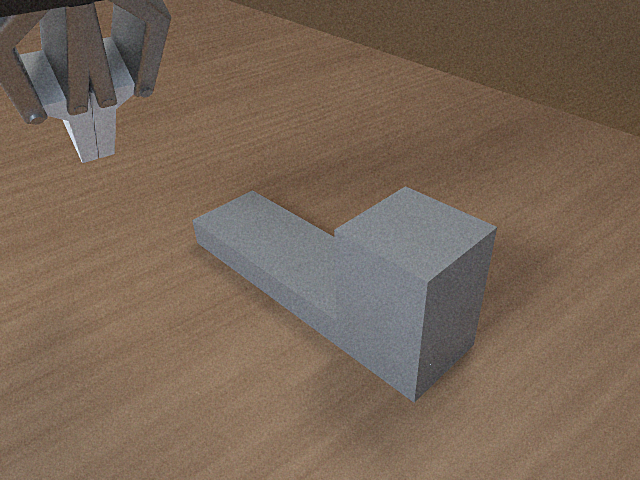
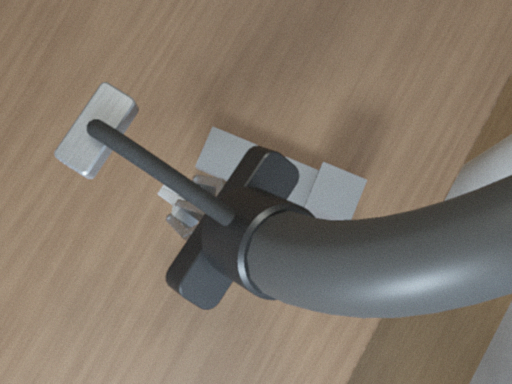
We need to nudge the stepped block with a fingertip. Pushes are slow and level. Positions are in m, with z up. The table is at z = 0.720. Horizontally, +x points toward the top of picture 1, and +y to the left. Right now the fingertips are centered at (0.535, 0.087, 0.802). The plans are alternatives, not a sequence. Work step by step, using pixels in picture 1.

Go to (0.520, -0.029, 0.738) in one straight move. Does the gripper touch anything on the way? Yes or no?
Path of the gripper's tip: (89, 137) to (347, 259)
Height above the table: 0.082 m to 0.018 m
After 0.102 m, a finger hits the stepped block at (386, 198).
Answer: Yes

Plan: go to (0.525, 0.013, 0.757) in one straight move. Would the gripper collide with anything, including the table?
Path of the gripper's tip: (89, 137) to (259, 224)
Height above the table: 0.082 m to 0.037 m
Nothing is in the way.
Answer: No.

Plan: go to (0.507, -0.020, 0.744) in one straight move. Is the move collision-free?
Path of the gripper's tip: (89, 137) to (329, 266)
Height above the table: 0.082 m to 0.024 m
After 0.097 m, a finger hits the stepped block at (367, 209).
Answer: No

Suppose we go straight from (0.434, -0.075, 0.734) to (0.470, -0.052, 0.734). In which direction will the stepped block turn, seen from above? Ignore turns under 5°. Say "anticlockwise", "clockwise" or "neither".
Center of mass: (355, 276)
Path: (480, 409) to (406, 338)
The line of the push goes through the center of mass.
That leaves almost no lever to turn it.
Answer: neither

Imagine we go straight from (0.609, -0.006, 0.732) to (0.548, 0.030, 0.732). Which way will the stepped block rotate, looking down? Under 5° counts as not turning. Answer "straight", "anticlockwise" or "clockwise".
Center of mass: (355, 276)
Path: (305, 180) to (237, 238)
Looking along the push, its line passes 0.078 m right of the center of mass.
Pushing on the right turns it counterclockwise.
Answer: anticlockwise

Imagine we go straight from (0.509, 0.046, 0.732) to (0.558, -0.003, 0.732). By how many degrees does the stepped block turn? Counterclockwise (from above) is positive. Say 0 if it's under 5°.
Center of mass: (355, 276)
Path: (195, 286) to (299, 226)
Looking along the push, its line passes 0.061 m left of the center of mass.
Pushing on the left turns it clockwise.
Answer: -32
